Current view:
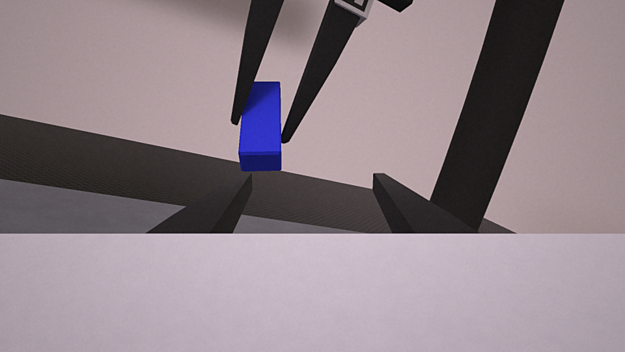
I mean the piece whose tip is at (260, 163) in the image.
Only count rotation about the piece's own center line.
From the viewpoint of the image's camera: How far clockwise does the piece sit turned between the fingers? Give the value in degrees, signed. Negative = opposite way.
-23
